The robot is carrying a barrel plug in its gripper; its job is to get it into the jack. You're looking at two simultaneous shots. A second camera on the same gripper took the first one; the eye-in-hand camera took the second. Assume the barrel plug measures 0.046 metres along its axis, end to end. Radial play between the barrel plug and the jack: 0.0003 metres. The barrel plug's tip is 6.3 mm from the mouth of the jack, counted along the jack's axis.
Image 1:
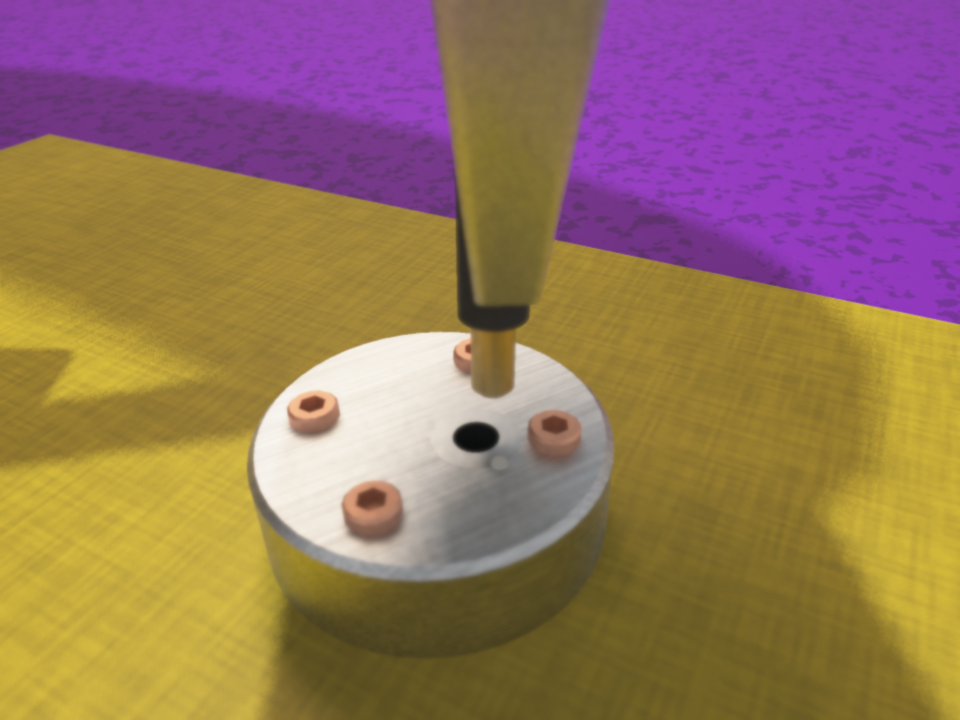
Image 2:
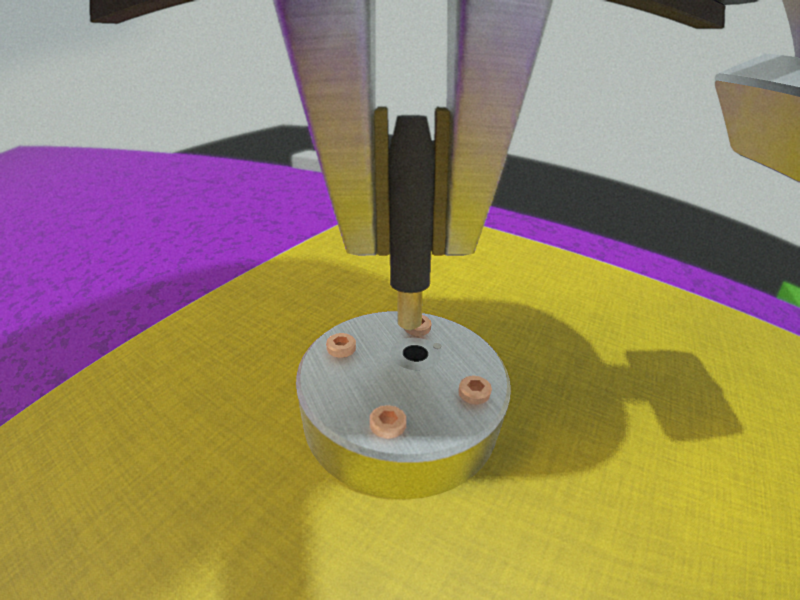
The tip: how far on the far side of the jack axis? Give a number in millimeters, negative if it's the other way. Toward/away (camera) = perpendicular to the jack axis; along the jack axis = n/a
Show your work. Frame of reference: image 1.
Image 1: tip at (492, 389), jack at (476, 437)
Image 2: tip at (409, 325), jack at (415, 353)
Let g be the gap along the axis, d the offset away from image 1's camera, and s the offset to the right in image 1
s ≈ 2.3 mm
In image 1 it looks 5.9 mm out along the axis: 0.75 g + 0.66 d - 0.01 s = 5.9
In image 2 it looks -1.9 mm across the axis (right is positive): -1.0 d - 0.04 s = -1.9
Solving: g = 6.3 mm, d = 1.8 mm
So: 1.8

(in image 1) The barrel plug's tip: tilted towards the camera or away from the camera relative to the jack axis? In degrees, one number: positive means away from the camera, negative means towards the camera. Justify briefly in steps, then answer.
If it were straight, the barrel plug would be seen about 52° from end-on
It's seen about 55° from end-on
Its back end leans 55 - 52 = 3° away from the camera, so its tip points towards the camera
So: -3
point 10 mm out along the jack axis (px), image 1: (474, 375)
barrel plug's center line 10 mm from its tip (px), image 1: (493, 321)
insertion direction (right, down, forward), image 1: [0.02, 0.83, 0.56]
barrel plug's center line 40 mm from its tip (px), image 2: (411, 146)
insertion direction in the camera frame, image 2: [-0.04, 0.84, 0.54]
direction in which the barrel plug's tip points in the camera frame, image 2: [0.00, 0.85, 0.52]
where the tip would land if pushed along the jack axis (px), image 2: (407, 346)
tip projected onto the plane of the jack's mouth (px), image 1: (493, 427)

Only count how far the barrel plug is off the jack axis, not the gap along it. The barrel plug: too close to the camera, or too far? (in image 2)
Too far

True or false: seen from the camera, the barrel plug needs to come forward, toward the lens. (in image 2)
True

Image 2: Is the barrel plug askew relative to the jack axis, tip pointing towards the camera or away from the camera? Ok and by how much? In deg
towards, 1°

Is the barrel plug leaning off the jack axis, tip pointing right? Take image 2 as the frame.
yes

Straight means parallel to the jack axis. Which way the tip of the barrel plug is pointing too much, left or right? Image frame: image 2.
It points too much to the right.
